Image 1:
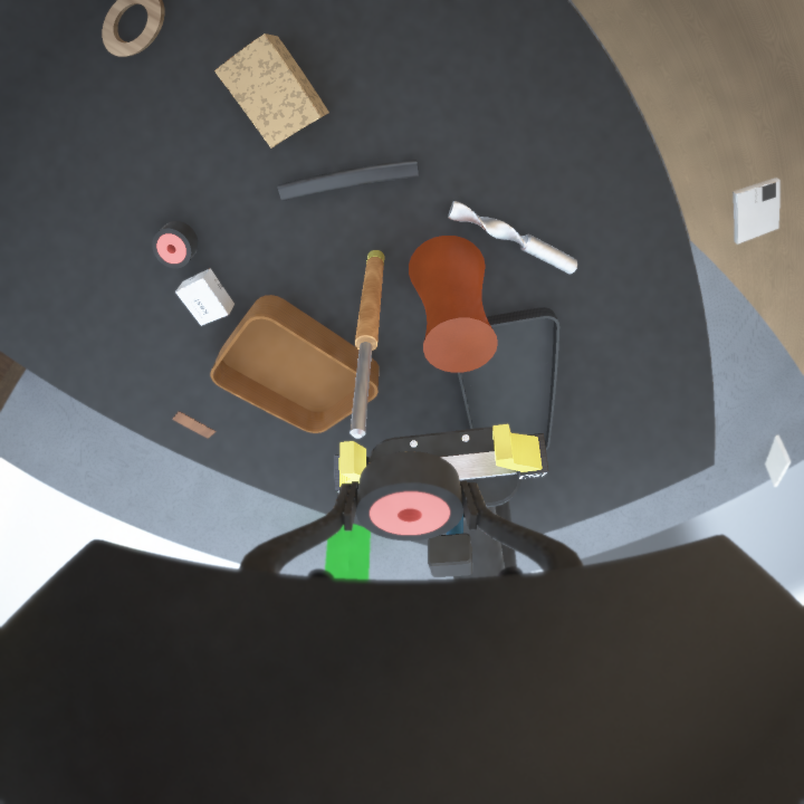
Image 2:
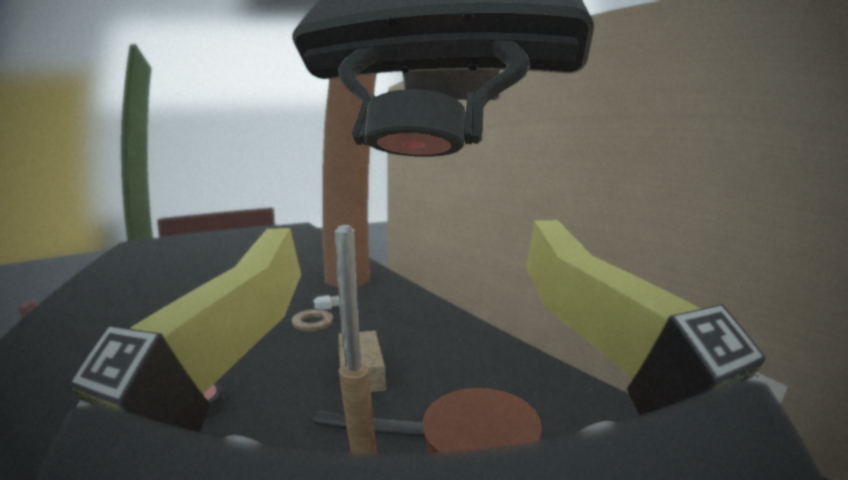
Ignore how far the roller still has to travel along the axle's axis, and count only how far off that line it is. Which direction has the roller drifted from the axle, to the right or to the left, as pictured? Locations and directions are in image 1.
It has drifted to the right.

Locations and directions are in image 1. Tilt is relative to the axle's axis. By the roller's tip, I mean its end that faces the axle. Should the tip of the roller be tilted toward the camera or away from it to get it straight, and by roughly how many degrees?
Toward the camera, 13°

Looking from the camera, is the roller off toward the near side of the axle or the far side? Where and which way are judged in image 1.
Near side

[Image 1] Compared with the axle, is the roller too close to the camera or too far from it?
Too close

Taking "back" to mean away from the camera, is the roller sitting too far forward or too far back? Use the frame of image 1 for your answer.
too far forward
